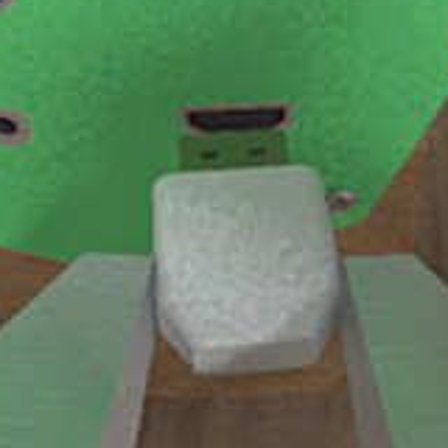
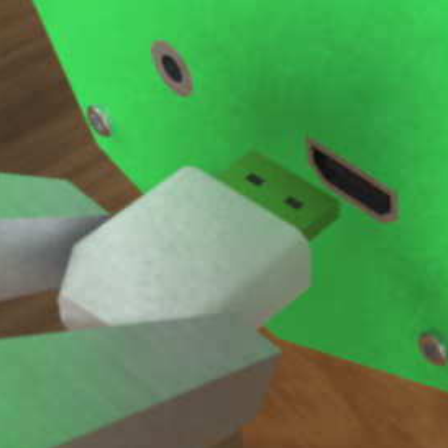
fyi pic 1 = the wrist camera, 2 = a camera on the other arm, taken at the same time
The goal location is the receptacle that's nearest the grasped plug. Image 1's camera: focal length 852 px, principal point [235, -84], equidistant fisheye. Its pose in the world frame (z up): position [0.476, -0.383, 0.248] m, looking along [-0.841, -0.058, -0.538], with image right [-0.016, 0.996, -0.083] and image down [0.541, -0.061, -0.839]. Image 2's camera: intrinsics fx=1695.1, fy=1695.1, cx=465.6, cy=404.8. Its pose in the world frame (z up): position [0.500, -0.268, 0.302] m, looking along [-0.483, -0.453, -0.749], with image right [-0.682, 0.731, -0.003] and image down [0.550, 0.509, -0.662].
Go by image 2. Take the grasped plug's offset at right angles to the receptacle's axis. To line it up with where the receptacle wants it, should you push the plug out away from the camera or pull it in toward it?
Push out
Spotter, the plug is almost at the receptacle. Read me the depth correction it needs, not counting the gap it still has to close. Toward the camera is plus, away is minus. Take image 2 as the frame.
-3.6 mm
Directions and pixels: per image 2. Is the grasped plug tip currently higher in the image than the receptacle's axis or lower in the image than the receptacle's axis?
Higher
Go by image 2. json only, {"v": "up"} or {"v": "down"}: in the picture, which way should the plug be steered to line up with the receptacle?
{"v": "down"}
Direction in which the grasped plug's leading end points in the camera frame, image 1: [-0.09, -0.50, 0.86]
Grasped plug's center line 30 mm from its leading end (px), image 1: [253, 331]
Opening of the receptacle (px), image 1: [236, 120]
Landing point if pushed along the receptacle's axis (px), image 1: [232, 96]
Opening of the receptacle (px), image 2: [351, 184]
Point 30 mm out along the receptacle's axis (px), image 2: [172, 306]
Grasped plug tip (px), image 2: [297, 187]
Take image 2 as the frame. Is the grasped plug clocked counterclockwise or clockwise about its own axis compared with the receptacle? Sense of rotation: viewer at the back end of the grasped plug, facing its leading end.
Clockwise
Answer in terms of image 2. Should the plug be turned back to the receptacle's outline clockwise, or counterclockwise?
counterclockwise
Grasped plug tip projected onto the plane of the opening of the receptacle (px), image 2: [348, 153]
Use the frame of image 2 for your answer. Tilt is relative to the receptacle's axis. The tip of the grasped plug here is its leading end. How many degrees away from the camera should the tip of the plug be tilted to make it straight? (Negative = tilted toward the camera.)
-6°
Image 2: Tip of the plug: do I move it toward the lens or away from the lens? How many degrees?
Toward the lens, 6°
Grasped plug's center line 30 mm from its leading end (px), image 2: [123, 320]
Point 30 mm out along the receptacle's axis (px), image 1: [232, 295]
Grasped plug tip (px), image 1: [230, 142]
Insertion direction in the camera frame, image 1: [0.02, -0.54, 0.84]
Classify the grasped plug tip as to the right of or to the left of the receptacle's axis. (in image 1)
Left
